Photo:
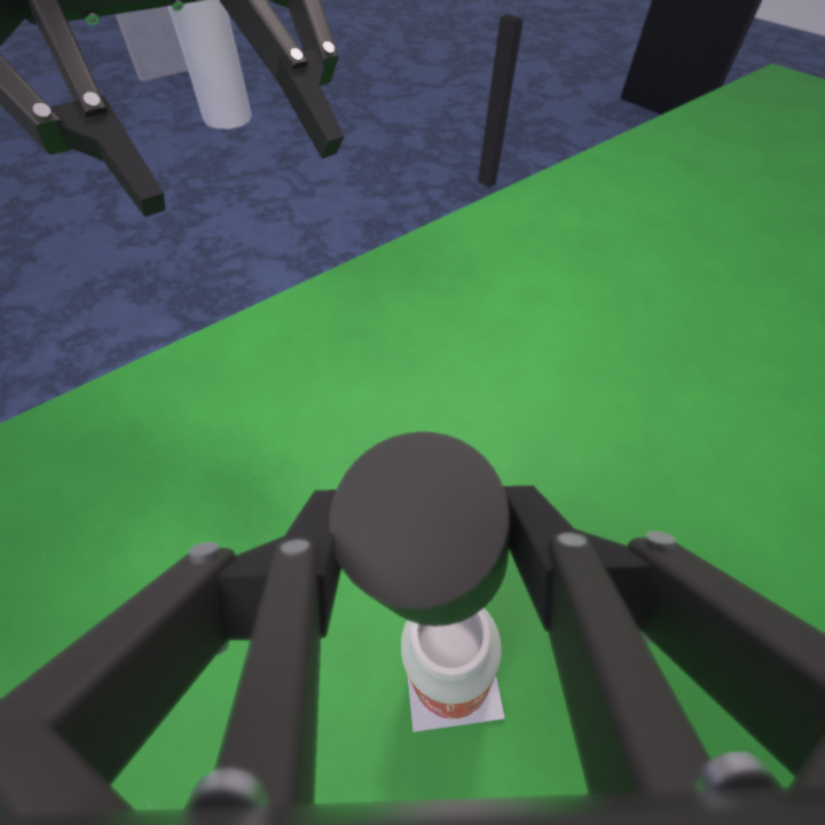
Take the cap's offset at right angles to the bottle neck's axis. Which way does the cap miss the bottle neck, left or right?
left
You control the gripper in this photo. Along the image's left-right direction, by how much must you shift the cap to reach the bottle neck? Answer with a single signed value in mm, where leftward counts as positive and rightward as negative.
-3.0 mm
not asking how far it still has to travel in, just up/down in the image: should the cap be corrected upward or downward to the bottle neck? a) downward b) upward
b
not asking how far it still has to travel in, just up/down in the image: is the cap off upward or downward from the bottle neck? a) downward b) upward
a
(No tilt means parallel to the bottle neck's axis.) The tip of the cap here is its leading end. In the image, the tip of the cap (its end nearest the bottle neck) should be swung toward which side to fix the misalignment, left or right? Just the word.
left
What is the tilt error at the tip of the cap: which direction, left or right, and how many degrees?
Right, 6°
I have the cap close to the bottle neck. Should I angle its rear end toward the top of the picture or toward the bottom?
Top
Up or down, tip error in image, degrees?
Up 7°
